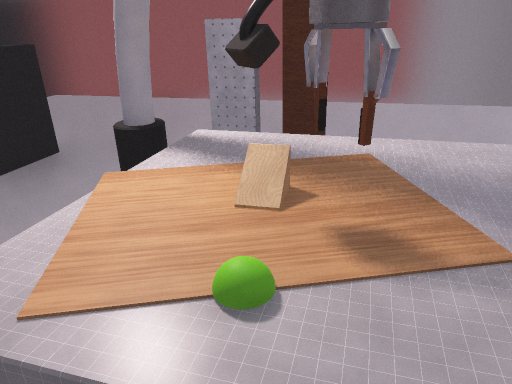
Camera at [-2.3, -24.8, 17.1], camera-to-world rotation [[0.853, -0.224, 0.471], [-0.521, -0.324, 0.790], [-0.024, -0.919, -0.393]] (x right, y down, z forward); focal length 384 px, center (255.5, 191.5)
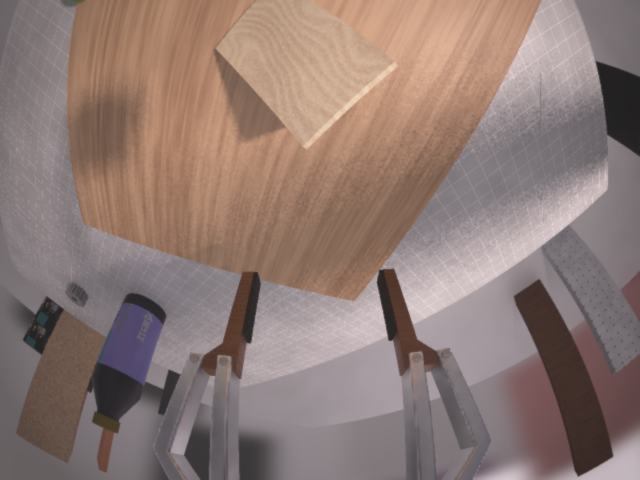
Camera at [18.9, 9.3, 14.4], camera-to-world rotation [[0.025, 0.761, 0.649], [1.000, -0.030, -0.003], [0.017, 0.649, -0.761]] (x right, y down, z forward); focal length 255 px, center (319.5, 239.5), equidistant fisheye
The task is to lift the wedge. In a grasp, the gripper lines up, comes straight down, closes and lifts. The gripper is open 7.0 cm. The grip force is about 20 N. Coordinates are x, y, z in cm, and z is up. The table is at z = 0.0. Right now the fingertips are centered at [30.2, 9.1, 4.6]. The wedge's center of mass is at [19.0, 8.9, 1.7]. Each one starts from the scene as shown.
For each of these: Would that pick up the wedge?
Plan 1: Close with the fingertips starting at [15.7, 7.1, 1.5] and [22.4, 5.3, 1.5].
No.
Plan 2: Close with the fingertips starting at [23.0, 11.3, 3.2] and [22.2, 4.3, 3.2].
No.
